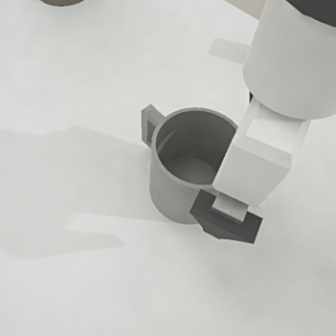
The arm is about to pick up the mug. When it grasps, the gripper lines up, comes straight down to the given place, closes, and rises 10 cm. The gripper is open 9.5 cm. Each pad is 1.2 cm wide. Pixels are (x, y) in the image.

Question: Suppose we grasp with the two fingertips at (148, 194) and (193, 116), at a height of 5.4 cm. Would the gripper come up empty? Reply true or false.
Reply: false
